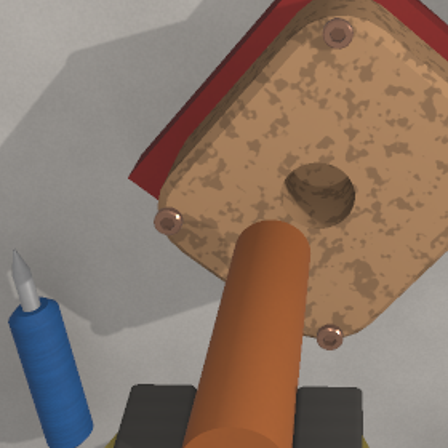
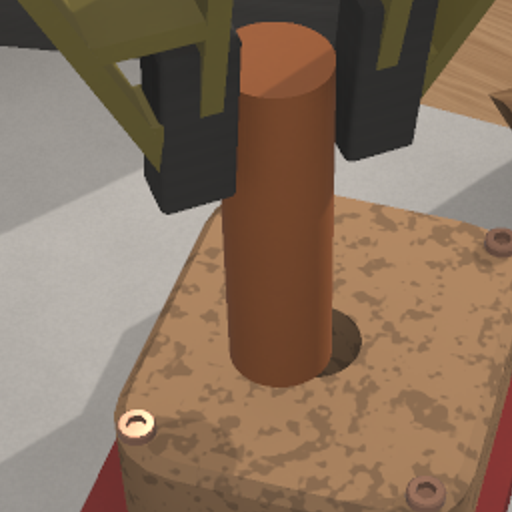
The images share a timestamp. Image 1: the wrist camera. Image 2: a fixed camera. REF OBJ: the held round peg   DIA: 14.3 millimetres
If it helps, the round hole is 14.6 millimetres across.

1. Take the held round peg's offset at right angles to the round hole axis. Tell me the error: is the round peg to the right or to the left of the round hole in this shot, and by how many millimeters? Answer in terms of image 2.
To the left, 4.7 millimeters
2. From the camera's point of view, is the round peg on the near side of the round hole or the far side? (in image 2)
The near side.
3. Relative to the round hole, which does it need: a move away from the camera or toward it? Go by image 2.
away
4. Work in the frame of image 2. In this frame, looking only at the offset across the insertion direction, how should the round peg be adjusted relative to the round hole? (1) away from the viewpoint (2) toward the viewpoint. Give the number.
1
